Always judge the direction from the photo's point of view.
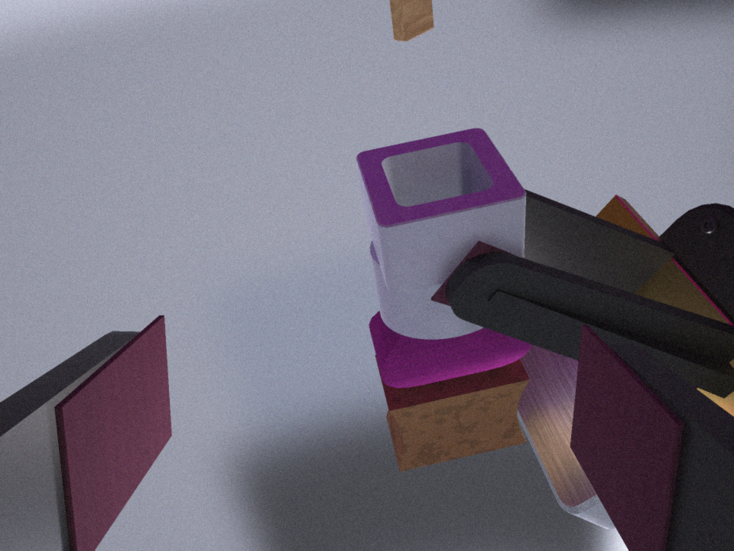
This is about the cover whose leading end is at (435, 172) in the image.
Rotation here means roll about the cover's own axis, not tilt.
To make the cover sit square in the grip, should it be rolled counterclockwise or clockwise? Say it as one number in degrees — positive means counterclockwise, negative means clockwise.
4
